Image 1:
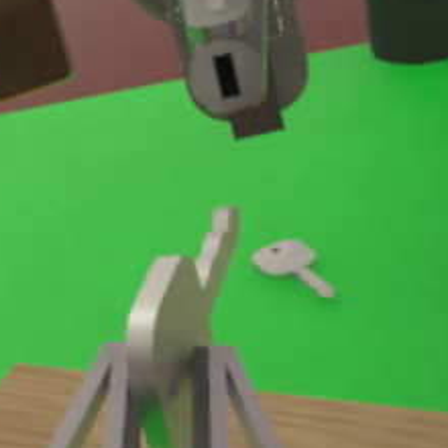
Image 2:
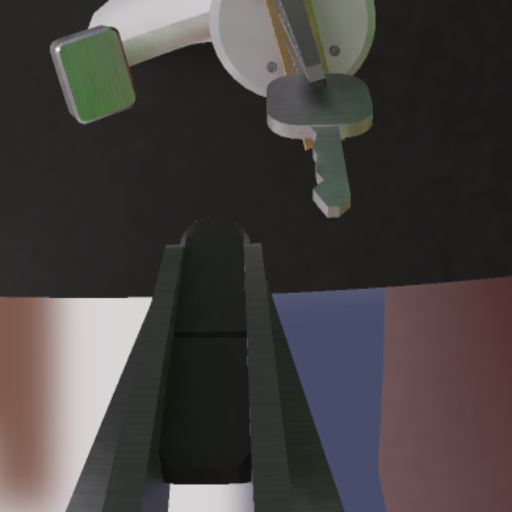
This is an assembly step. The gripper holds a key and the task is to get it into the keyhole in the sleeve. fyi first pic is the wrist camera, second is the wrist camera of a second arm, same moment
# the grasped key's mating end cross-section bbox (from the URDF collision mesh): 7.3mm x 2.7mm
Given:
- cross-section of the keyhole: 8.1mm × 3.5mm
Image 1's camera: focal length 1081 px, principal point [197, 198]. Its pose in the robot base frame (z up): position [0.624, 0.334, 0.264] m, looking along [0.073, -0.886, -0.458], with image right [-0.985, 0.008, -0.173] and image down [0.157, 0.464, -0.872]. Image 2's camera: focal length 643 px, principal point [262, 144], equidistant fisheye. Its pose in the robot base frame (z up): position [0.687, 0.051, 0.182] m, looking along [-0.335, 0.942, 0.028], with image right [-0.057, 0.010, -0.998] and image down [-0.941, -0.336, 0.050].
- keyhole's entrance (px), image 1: [226, 76]
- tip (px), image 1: [231, 211]
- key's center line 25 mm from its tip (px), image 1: [200, 290]
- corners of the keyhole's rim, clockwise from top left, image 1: [211, 56], [231, 52], [241, 95], [221, 99]
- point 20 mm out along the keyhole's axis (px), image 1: [229, 116]
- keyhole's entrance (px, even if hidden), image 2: [215, 249]
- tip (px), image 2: [333, 212]
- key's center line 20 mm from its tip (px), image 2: [325, 154]
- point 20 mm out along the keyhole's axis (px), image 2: [217, 204]
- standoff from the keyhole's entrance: 6.0 mm
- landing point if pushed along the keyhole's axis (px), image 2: [338, 226]
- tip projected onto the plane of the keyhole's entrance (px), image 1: [230, 197]
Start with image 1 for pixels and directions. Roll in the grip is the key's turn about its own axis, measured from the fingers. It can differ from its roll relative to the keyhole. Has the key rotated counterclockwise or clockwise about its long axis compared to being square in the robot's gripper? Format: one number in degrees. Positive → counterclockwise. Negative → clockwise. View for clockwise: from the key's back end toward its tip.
+14
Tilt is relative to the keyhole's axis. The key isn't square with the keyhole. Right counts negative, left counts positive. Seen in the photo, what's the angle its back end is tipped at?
13°
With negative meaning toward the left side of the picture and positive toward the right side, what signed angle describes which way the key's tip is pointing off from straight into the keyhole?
+13°
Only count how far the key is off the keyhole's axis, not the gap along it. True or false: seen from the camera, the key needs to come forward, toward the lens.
True
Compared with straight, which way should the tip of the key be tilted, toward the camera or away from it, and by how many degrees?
Away from the camera, 5°
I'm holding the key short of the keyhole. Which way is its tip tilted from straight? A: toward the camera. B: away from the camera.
A
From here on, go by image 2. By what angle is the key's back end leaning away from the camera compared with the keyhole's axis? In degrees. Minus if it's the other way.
-14
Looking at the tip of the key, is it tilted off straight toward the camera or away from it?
Away
